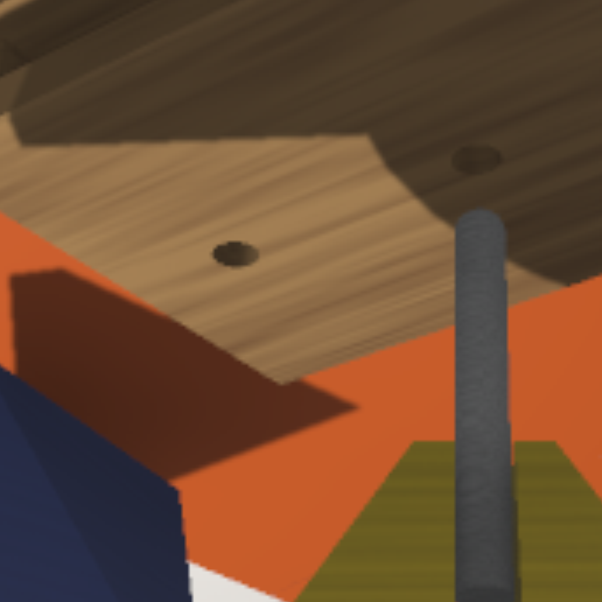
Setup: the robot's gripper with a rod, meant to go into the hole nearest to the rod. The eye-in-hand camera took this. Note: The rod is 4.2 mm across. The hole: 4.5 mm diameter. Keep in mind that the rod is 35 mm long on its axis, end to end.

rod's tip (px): (479, 214)
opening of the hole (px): (476, 159)
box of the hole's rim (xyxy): [450, 144, 501, 174]
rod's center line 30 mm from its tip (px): (483, 537)
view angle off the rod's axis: 50 deg
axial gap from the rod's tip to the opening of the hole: 6.1 mm
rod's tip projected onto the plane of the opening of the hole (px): (475, 156)
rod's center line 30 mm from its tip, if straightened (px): (501, 554)

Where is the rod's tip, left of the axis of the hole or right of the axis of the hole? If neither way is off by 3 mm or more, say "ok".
ok

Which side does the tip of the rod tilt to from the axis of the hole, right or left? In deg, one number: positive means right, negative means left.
2

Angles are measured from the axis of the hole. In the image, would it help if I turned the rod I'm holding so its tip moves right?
No

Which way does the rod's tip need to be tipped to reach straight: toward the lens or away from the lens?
Toward the lens, by 6°.

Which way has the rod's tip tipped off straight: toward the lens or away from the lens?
Away from the lens, by 6°.

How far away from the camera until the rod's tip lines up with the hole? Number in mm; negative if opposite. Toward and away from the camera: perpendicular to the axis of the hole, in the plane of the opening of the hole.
0.6

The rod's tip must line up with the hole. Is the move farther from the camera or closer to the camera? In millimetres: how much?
farther, 0.6 mm
